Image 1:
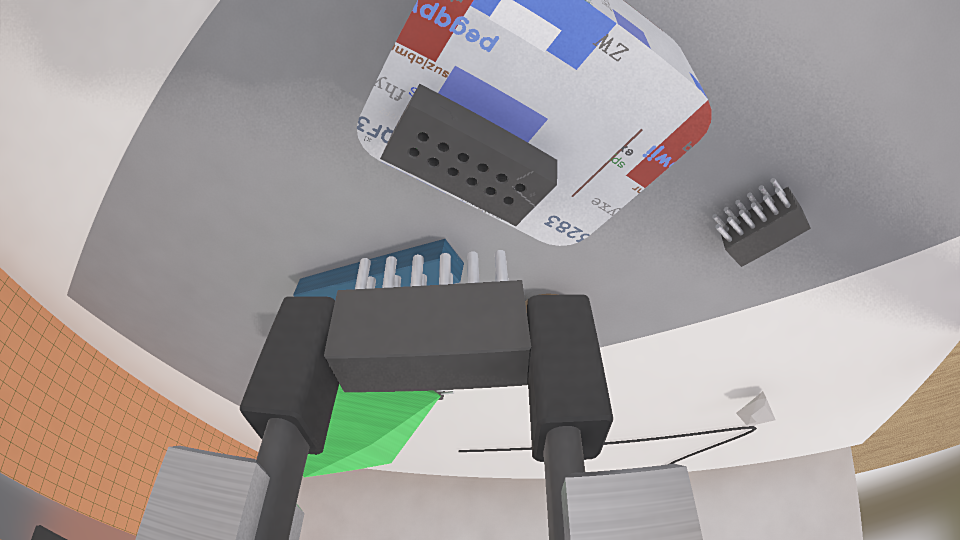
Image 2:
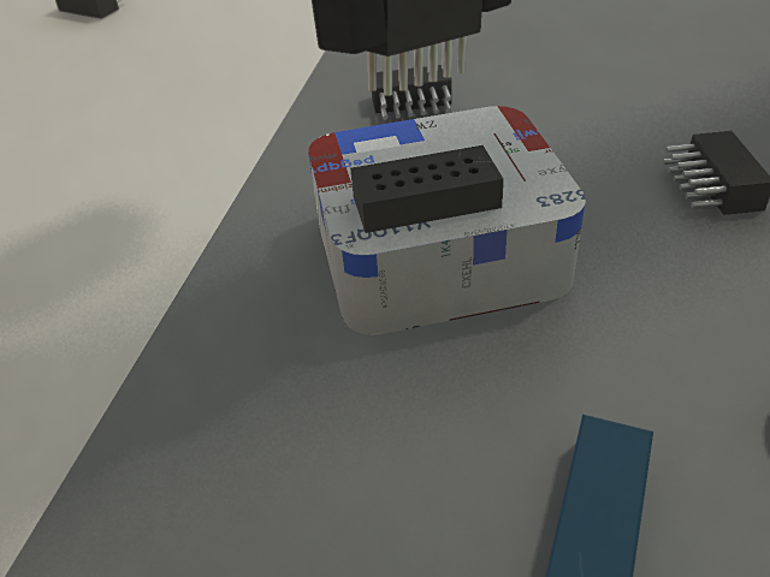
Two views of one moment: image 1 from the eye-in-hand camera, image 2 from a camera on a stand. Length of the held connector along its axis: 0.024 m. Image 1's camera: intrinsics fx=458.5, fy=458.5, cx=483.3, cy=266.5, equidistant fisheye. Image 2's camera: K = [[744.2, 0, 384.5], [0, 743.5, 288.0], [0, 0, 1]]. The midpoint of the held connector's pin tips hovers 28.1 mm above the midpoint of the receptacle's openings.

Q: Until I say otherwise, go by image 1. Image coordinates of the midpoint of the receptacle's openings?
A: (467, 170)
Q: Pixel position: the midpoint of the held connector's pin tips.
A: (433, 267)
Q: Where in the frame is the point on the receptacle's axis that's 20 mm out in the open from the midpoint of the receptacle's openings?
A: (452, 233)
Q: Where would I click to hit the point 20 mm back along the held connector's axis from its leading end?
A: (430, 355)
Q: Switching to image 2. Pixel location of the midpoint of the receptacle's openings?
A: (425, 173)
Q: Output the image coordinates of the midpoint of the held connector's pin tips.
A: (418, 80)
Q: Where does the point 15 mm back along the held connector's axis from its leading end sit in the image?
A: (419, 15)
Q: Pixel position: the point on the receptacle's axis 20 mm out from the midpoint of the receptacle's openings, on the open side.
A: (423, 105)
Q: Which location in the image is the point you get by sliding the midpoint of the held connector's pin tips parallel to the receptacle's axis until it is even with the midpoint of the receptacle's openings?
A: (421, 178)
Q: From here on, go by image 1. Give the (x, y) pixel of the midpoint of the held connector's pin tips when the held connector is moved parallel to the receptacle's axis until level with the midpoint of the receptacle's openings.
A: (457, 173)
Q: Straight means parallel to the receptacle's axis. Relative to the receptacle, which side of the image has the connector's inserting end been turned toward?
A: Left
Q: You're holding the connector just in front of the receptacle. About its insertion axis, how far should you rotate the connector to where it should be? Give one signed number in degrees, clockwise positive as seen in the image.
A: +32°
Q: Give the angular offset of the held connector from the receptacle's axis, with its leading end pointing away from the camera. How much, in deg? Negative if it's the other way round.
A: 8
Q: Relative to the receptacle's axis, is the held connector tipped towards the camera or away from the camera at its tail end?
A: Towards
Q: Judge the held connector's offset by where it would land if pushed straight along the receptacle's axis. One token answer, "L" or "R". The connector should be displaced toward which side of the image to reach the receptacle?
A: R
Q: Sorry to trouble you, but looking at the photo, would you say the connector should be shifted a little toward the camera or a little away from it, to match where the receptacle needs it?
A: toward
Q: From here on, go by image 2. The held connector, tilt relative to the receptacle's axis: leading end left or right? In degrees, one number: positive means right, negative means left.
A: -3
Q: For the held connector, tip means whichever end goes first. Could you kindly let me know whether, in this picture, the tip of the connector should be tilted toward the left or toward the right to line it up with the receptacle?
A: The tip should be tilted toward the right.
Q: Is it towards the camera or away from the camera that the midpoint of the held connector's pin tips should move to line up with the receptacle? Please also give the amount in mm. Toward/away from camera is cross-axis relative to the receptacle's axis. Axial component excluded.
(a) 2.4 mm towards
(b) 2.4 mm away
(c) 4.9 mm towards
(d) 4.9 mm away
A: b
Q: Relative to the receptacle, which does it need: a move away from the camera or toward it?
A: away
